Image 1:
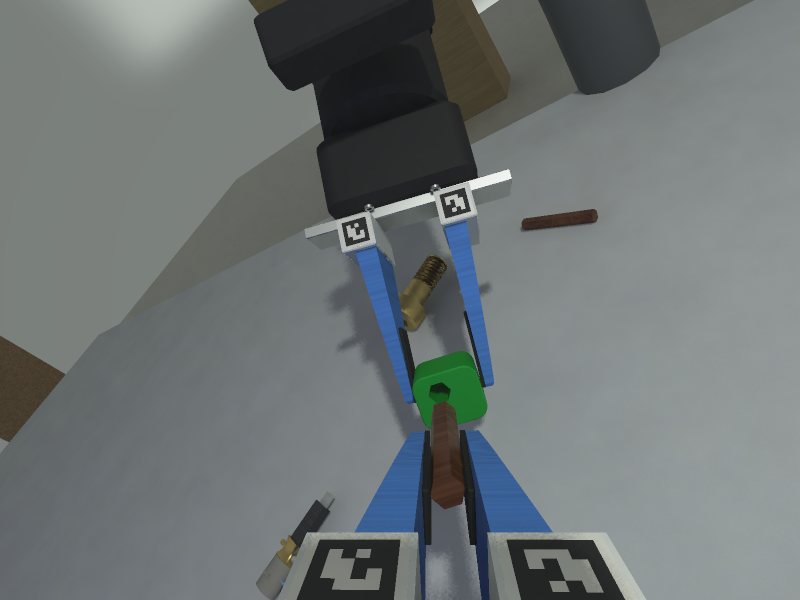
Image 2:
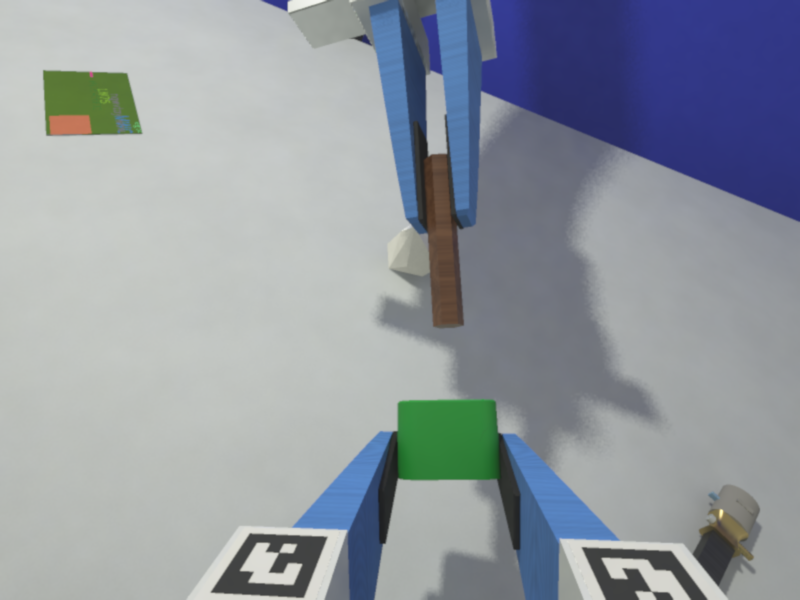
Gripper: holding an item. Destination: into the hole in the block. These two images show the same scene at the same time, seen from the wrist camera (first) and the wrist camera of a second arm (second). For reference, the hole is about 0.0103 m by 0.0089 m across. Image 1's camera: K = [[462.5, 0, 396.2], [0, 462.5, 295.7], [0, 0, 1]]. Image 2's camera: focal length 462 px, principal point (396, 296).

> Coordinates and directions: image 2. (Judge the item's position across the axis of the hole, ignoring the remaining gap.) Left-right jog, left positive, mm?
-2 mm
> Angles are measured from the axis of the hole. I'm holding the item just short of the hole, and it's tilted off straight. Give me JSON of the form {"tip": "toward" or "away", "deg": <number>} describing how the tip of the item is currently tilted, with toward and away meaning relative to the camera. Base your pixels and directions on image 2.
{"tip": "away", "deg": 4}
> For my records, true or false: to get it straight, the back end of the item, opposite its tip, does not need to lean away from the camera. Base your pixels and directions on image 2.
False
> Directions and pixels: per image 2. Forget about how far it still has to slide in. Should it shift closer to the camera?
No
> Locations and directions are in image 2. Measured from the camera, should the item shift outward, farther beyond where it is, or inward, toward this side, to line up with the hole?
Outward
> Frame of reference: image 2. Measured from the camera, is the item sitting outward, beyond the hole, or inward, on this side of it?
Inward
